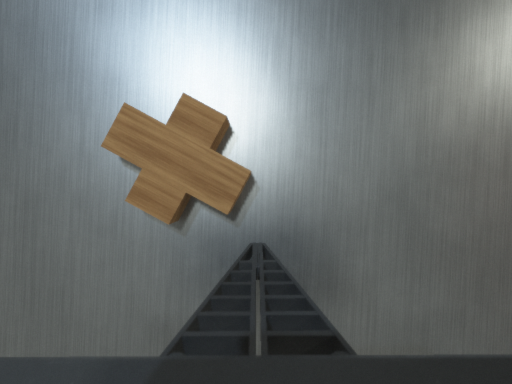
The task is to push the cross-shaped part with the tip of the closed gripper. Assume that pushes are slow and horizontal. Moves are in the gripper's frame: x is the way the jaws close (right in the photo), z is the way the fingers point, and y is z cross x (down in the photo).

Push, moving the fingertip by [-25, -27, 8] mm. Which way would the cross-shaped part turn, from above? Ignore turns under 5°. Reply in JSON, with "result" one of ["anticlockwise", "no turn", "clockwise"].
{"result": "no turn"}

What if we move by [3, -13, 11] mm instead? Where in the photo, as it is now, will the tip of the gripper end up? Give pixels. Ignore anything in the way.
[262, 220]

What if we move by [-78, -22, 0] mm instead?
[115, 213]
